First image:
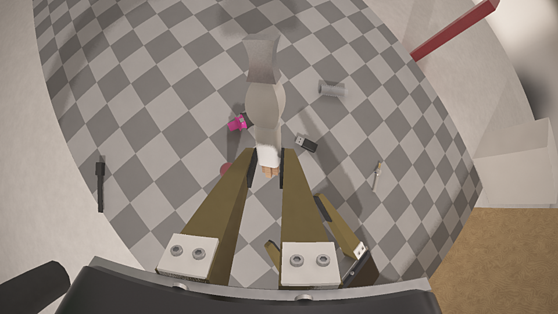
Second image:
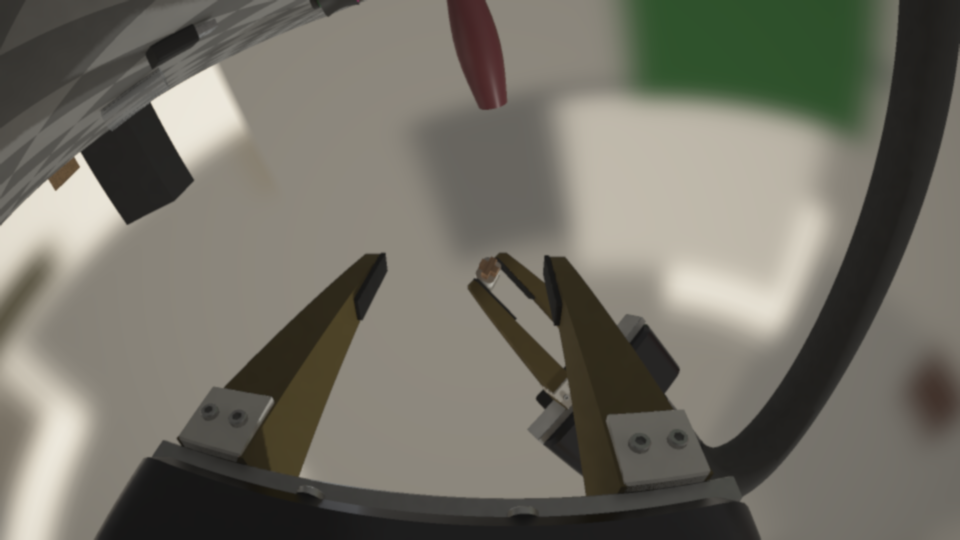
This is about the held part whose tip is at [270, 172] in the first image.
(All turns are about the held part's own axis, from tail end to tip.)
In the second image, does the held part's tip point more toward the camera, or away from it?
Toward
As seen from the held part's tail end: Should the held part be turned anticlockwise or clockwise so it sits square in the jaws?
Anticlockwise
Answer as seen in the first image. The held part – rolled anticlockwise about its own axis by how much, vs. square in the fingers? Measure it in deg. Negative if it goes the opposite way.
-13.7
